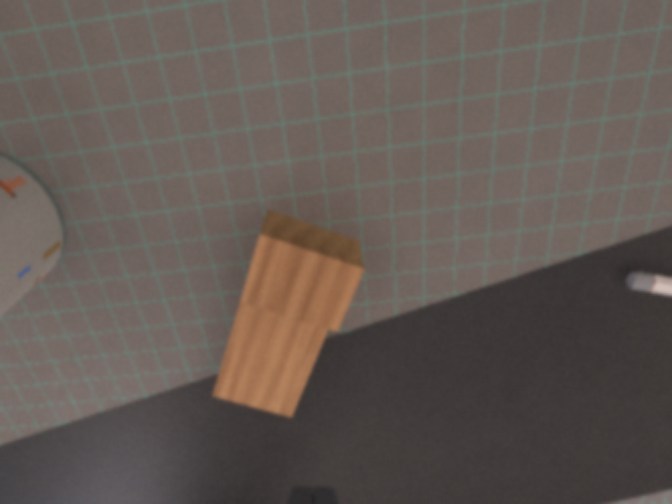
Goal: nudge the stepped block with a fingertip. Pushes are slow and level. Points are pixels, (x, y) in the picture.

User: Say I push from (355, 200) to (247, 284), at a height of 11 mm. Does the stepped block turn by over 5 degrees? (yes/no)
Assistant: yes
